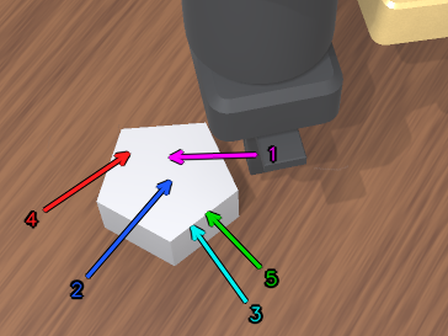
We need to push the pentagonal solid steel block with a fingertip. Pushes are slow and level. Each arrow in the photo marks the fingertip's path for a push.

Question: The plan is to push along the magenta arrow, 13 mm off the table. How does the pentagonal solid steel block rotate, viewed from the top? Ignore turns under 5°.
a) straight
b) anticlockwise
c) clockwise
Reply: b
